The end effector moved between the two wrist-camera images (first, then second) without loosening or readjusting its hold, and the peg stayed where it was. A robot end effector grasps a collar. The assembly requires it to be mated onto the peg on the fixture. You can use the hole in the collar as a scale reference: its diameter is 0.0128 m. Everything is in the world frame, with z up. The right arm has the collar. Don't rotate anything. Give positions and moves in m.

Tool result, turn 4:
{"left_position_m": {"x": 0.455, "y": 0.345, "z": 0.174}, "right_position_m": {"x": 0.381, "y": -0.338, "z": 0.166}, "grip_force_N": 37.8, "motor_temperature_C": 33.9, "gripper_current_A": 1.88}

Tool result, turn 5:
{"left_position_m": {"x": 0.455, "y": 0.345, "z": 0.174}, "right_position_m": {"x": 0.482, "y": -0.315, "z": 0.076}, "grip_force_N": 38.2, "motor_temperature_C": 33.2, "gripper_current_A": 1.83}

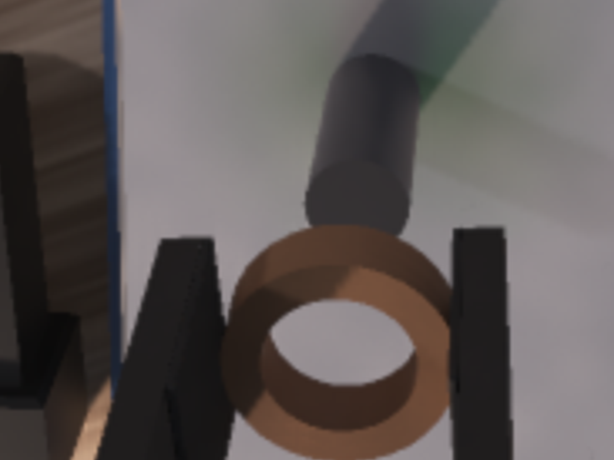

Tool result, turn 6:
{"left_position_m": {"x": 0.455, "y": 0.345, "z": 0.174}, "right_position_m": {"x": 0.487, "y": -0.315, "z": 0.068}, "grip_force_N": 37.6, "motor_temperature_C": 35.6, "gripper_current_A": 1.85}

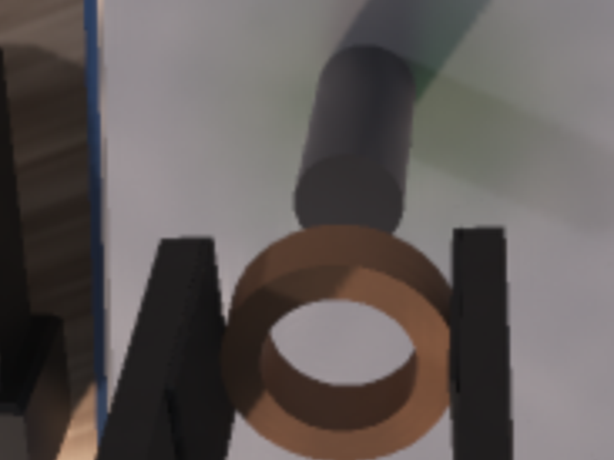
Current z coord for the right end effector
0.068

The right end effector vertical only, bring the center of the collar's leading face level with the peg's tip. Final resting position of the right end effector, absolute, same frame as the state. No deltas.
{"x": 0.487, "y": -0.315, "z": 0.044}
